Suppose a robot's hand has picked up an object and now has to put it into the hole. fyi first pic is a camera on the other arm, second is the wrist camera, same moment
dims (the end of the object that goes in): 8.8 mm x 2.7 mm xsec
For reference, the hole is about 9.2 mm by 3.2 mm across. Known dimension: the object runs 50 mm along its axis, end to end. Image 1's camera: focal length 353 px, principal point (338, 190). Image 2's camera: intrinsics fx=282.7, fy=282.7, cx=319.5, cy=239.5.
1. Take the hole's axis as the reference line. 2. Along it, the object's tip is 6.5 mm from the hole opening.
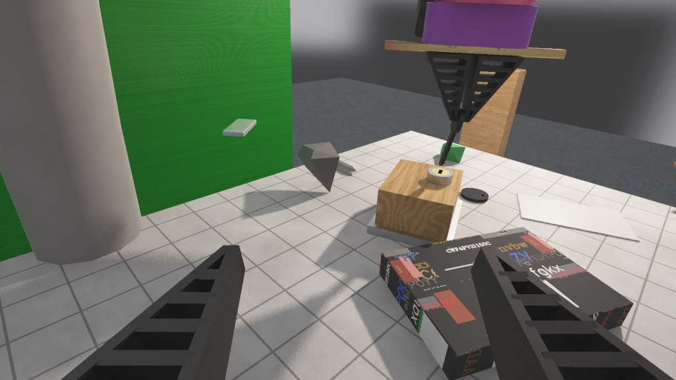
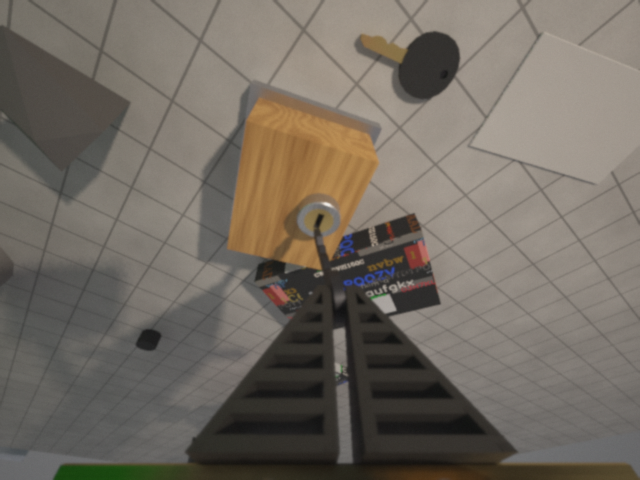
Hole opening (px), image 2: (318, 221)
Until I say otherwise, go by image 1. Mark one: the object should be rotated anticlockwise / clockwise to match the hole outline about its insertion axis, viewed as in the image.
clockwise
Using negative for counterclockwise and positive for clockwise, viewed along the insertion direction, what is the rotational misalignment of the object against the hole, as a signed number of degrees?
-17°
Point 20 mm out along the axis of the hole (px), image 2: (318, 248)
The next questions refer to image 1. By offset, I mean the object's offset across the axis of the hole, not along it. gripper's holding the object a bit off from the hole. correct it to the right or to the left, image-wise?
to the right
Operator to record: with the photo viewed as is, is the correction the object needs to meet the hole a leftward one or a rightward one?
Rightward
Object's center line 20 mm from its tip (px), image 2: (324, 259)
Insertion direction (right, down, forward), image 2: [0.00, -0.66, 0.75]
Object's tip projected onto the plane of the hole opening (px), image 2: (316, 222)
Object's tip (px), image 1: (440, 165)
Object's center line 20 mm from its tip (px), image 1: (448, 143)
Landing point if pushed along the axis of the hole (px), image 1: (439, 171)
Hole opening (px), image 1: (440, 171)
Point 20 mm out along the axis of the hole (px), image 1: (444, 150)
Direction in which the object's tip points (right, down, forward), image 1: [-0.22, 0.86, 0.46]
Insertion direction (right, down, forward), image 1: [-0.04, 0.89, 0.45]
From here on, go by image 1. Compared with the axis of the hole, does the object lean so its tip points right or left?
Left
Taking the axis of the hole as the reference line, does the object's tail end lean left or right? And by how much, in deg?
10° right
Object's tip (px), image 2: (316, 230)
